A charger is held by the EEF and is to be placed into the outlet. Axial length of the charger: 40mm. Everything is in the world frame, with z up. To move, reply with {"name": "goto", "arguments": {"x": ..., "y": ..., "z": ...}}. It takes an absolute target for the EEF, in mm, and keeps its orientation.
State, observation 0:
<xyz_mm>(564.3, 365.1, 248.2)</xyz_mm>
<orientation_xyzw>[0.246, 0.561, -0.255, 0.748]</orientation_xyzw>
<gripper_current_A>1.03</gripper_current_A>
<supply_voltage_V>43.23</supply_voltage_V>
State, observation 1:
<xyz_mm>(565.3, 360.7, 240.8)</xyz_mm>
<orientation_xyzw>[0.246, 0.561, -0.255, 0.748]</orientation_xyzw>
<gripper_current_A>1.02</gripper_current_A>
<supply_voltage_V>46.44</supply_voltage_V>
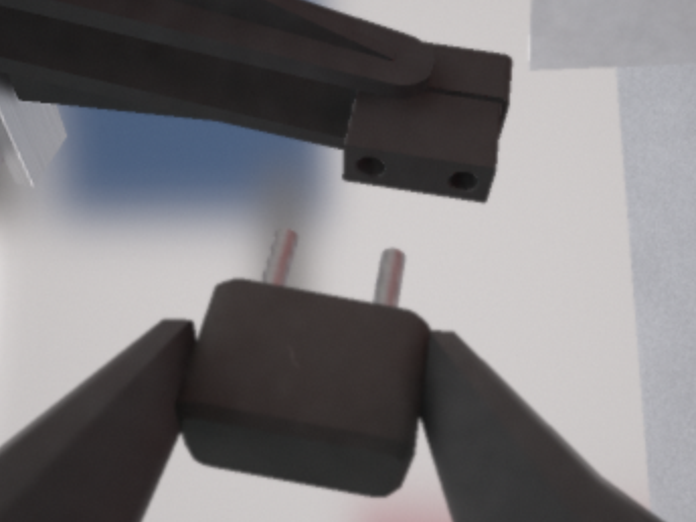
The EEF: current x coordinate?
565.3 mm

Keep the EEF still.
{"name": "goto", "arguments": {"x": 565.3, "y": 360.7, "z": 240.8}}
